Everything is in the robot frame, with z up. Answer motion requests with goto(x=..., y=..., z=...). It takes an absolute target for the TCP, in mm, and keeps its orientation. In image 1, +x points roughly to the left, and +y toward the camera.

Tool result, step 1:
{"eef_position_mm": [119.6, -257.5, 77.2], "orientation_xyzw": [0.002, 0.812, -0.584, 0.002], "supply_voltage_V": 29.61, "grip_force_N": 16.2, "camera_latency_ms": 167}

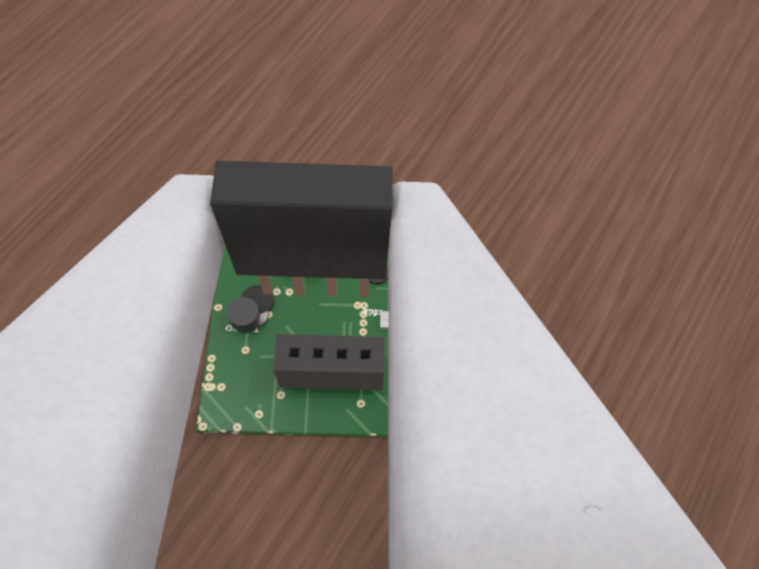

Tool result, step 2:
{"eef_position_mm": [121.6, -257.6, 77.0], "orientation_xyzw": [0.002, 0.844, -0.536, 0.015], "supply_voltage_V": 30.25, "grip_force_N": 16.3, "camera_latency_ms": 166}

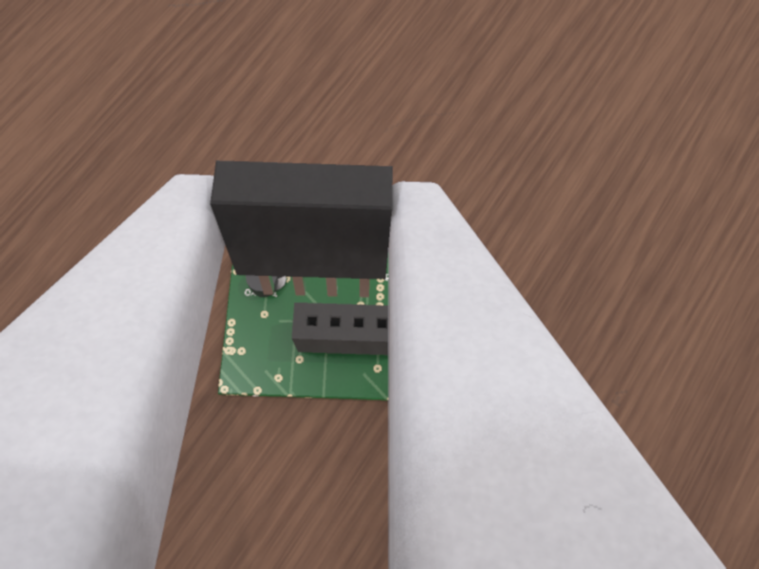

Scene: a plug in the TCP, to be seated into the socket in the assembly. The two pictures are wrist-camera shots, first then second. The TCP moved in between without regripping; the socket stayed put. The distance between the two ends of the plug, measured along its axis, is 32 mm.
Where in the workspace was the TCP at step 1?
[119.6, -257.5, 77.2]
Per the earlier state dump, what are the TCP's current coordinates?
[121.6, -257.6, 77.0]
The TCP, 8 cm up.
goto(x=121.6, y=-257.6, z=157.0)
